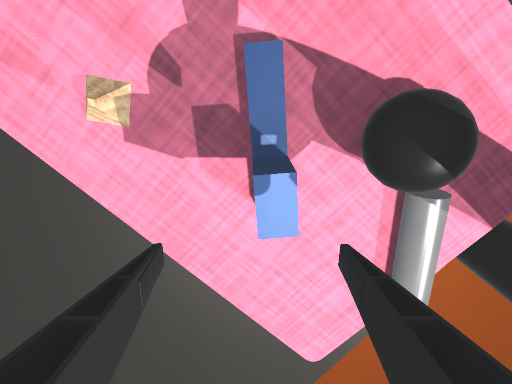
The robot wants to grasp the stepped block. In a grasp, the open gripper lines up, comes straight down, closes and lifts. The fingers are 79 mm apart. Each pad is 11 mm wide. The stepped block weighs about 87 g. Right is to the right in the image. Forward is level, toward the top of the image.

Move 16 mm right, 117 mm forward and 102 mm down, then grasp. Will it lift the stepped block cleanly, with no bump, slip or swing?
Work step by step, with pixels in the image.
Open fingertips: (216, 15) and (336, 17)
Their height above the table: 17 mm
Way in: clear.
Between the pads: nothing. They close 89 mm to the side of it.
Answer: No.
